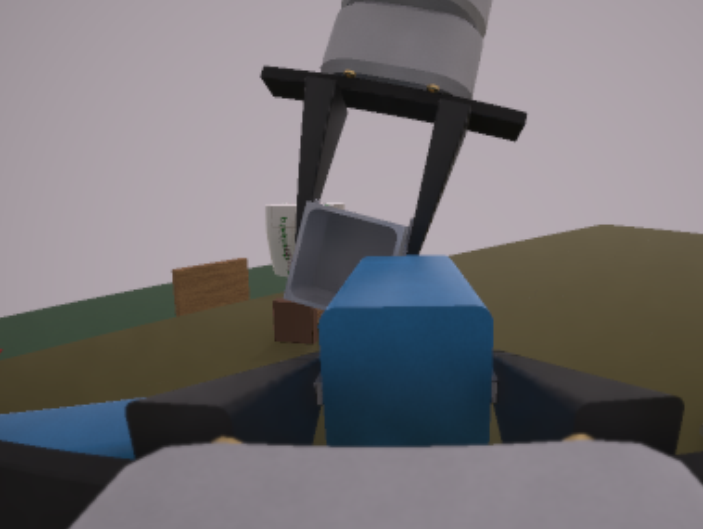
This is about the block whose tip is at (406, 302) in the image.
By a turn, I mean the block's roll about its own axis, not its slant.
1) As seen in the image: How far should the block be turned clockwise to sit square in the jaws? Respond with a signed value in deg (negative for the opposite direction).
0
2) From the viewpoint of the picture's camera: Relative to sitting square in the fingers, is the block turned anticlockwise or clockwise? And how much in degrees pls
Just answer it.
0°
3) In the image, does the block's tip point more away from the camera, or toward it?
away
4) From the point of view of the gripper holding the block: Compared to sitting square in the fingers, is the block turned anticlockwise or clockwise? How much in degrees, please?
0°
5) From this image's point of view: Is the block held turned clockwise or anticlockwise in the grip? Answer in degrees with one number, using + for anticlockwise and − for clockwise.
0
